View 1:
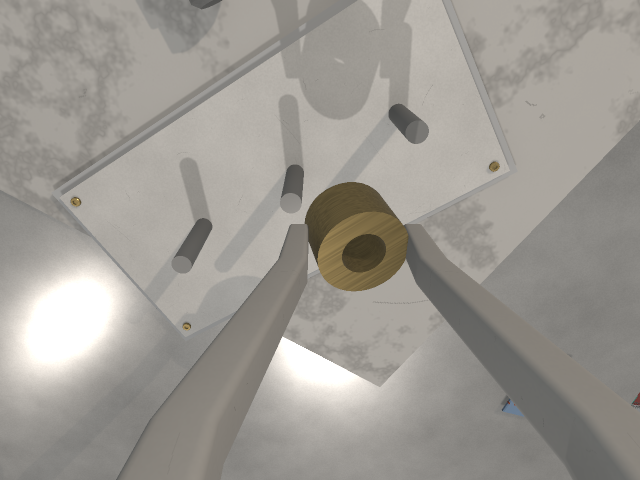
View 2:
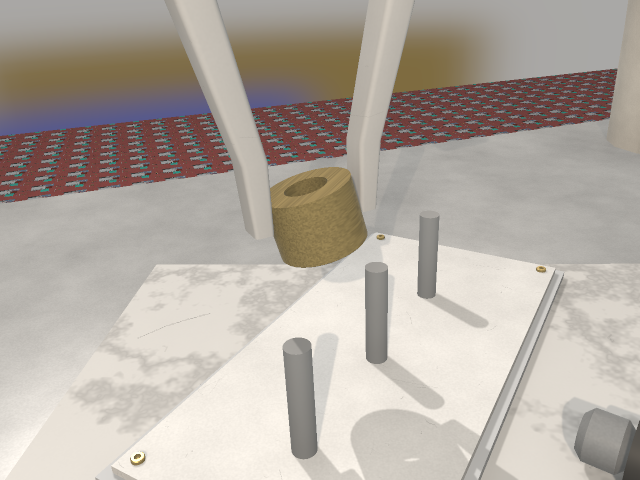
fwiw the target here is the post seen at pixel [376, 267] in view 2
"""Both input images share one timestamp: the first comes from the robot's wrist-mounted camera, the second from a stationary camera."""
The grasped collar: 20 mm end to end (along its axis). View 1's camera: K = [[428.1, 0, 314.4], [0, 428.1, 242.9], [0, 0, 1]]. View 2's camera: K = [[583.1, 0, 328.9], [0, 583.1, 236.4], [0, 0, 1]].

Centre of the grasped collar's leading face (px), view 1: [345, 220]
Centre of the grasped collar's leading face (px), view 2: [324, 244]

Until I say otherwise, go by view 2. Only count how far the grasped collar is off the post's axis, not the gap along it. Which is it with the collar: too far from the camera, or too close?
Too close to the camera, 9 mm.

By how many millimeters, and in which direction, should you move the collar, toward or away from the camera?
9 mm away from the camera
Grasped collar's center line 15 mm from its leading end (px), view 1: [358, 244]
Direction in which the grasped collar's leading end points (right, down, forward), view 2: [0.28, 0.87, 0.41]
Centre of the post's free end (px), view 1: [290, 203]
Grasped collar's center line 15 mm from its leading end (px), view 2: [310, 202]

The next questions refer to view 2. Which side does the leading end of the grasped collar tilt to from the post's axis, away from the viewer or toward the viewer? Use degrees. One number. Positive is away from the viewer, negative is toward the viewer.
0
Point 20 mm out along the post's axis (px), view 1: [287, 225]
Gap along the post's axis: 14 mm
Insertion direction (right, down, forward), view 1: [0.00, -0.44, 0.90]
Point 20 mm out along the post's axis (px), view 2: [376, 213]
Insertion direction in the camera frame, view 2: [0.04, 0.90, 0.43]
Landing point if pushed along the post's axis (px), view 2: [326, 281]
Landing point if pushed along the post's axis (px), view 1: [343, 205]

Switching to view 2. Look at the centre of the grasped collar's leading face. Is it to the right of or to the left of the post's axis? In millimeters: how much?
17 mm left

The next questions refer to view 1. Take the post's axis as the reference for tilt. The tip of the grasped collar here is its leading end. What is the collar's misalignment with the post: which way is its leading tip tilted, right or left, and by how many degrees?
Left, 12 degrees

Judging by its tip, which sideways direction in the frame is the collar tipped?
Left
